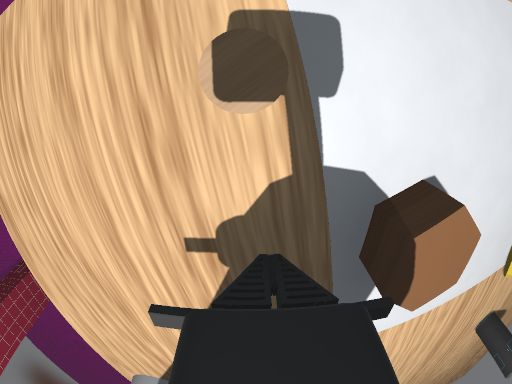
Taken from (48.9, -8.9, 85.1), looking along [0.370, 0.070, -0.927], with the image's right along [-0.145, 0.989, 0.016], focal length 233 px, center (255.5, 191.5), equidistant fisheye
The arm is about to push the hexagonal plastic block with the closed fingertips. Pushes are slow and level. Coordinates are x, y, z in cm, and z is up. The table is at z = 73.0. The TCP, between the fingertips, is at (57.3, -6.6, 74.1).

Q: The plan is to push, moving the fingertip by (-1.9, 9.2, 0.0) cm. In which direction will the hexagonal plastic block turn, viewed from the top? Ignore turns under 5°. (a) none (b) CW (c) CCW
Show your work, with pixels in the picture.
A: The push goes from (269, 258) to (405, 241).
In the picture, it goes mostly right.
The center of mass is at (421, 247). Projected to the push's height, it's at (414, 240).
The push's line passes through the center of mass.
Pushing right, through the center of mass, slides it with almost no turn.
Answer: a

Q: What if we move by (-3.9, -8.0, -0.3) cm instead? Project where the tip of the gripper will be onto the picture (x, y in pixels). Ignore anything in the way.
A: (136, 177)

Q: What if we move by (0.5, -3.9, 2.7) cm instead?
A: (194, 289)
